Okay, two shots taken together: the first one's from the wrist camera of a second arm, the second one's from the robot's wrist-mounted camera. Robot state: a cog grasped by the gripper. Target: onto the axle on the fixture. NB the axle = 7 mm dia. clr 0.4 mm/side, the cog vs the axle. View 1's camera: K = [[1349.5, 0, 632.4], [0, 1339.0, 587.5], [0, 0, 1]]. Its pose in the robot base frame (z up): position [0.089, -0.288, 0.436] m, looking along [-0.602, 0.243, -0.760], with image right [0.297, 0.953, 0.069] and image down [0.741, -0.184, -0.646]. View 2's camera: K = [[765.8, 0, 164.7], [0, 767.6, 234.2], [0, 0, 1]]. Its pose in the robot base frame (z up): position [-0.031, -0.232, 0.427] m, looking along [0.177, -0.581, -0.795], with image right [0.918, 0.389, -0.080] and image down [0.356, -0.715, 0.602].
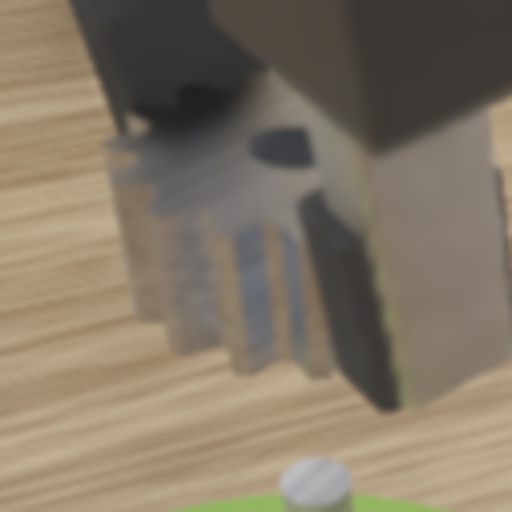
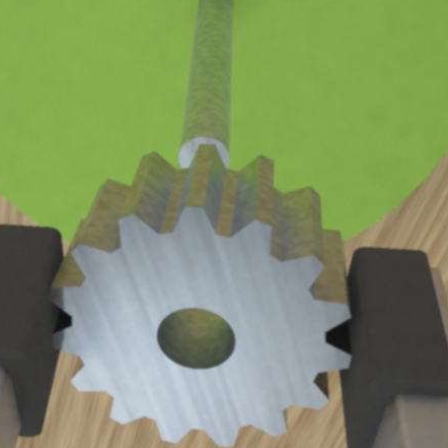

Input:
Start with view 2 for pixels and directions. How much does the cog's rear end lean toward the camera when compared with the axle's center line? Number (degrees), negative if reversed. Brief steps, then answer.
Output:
If it were straight, the cog would be seen about 39° from end-on
It's seen about 35° from end-on
Its rear end leans 39 - 35 = 4° toward the camera, so its leading end points away from the camera
Answer: +4
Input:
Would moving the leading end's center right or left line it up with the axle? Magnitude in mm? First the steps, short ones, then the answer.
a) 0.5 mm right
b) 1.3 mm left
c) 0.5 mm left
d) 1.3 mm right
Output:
Leading end at [207, 265], axle at [204, 158]
Gap along the axis ≈ 25.0 mm
Pushed straight on, it lands at [214, 149]
Its miss has a component of 9.8 px right
Scale that way ≈ 7.3 px/mm
Offset = 9.8 / 7.3 = 1.3 mm
Answer: b
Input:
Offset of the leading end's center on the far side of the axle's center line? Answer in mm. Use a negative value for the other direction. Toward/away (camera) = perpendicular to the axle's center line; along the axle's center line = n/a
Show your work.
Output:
View 2: leading end at [207, 265], axle at [204, 158]
View 1: leading end at [308, 281], axle at [315, 481]
Let g be the gap along the axis, d the offset away from view 2's camera, and s the offset to the right in view 2
s ≈ 1.3 mm
In view 2 it looks 11.6 mm out along the axis: 0.52 g + 0.85 d - 0.01 s = 11.6
In view 1 it looks 17.4 mm out along the axis: 0.71 g - 0.29 d - 0.64 s = 17.4
Solving: g = 25.0 mm, d = -1.6 mm
Answer: -1.6
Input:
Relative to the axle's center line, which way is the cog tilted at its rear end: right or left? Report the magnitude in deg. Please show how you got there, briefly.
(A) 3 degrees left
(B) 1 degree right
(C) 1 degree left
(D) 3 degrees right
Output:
Leading end at [207, 265]
10 mm back along its center line: [198, 323]
If it were straight, that would be at [204, 329]
The difference has a component of 6.2 px left
At about 10.03 px/mm, that's 6.2 / 10.03 = 0.6 mm
Its rear end leans asin(0.6 / 10) = 3° that way, so its leading end points right
Answer: A
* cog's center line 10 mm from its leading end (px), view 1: [299, 175]
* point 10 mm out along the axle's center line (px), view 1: [304, 408]
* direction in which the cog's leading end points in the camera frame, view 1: [-0.09, 0.71, 0.69]
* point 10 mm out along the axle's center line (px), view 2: [200, 200]
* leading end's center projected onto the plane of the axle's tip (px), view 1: [336, 482]
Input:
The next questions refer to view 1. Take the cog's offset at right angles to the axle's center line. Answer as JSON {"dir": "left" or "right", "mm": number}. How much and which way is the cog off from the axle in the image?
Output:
{"dir": "right", "mm": 2.1}
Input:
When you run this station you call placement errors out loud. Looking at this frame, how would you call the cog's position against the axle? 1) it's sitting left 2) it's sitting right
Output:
2
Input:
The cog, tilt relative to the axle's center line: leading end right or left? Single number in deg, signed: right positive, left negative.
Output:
-2
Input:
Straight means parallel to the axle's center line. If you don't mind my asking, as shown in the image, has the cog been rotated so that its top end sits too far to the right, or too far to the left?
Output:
Its top end sits 2° too far to the right.
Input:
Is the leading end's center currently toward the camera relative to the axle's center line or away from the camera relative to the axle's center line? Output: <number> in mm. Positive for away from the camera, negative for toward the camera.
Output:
-0.5
